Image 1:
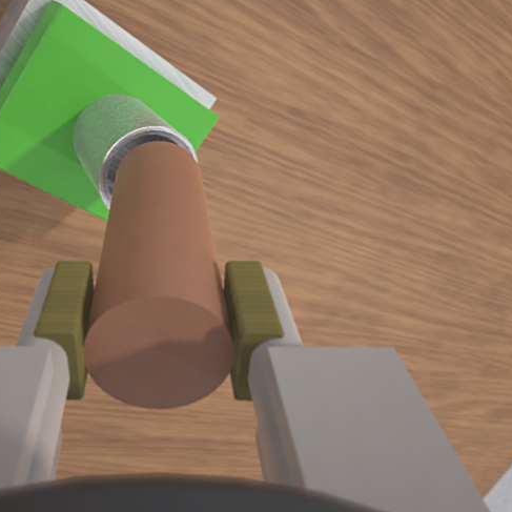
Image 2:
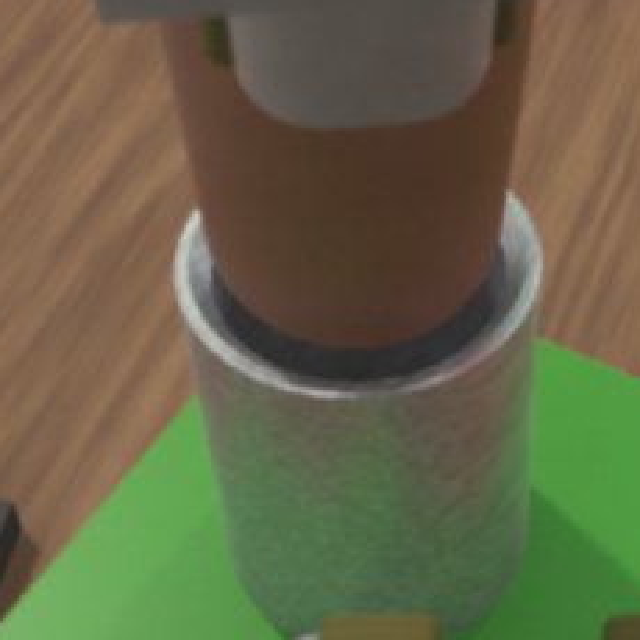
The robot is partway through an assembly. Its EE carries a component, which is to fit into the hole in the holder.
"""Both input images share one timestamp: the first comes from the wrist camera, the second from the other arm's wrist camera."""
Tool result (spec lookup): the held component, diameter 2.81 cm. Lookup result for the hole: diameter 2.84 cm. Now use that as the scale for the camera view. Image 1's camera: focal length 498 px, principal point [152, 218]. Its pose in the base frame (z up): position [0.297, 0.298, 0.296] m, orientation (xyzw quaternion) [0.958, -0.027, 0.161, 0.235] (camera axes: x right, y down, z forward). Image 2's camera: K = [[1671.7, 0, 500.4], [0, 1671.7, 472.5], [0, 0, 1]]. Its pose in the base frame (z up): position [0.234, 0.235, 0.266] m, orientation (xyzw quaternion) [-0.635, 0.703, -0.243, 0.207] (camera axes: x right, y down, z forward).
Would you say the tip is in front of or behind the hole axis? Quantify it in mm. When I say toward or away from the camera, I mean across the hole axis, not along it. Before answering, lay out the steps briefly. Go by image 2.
Image 2: tip at [353, 209], hole at [358, 254]
Image 1: tip at [158, 182], hole at [150, 177]
Let g be the gap along the axis, d the offset away from image 2's camera, and s the offset to the right in image 2
s ≈ -0.2 mm
In image 2 it looks 4.3 mm out along the axis: 0.7 g + 0.71 d = 4.3
In image 1 it looks 1.1 mm across the axis (right is positive): 0.78 d - 0.62 s = 1.1
Solving: g = 4.9 mm, d = 1.3 mm
Answer: Behind, 1.3 mm
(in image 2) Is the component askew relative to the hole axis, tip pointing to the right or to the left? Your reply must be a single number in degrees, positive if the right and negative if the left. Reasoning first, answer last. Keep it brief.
Tip at [353, 209]
10 mm back along its center line: [351, 157]
If it were straight, that would be at [347, 126]
The difference has a component of 2.3 px to the right
At about 11.36 px/mm, that's 2.3 / 11.36 = 0.2 mm
Its back end leans asin(0.2 / 10) = 1° that way, so its tip points to the left
Answer: -1
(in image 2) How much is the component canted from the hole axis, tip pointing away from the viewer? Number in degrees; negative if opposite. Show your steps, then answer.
If it were straight, the component would be seen about 46° from end-on
It's seen about 27° from end-on
Its back end leans 46 - 27 = 19° toward the viewer, so its tip points away from the viewer
Answer: 19
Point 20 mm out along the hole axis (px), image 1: [171, 202]
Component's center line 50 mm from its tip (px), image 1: [158, 268]
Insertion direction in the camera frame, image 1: [-0.32, -0.44, 0.84]
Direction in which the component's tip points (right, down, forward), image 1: [0.01, -0.48, 0.88]
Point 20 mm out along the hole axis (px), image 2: [346, 89]
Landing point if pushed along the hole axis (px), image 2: [355, 245]
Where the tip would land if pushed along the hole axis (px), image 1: [153, 176]
